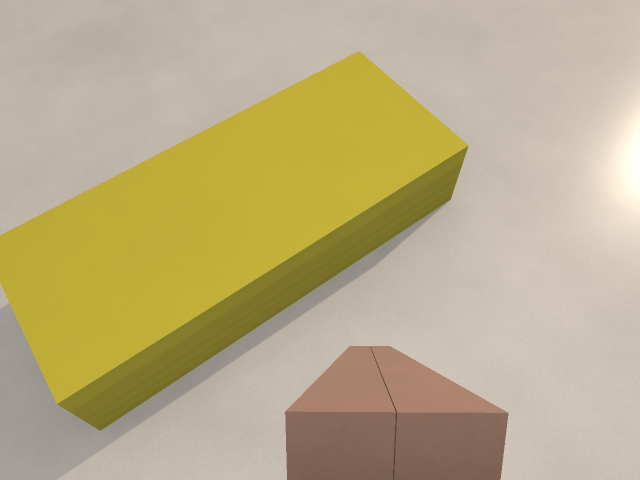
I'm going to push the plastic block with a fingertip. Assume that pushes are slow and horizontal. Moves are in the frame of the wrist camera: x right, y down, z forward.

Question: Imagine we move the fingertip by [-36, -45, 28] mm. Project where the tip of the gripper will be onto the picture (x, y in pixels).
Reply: [238, 196]

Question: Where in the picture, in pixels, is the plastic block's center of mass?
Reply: [244, 219]

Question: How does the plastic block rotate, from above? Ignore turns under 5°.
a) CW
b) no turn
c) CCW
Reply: b
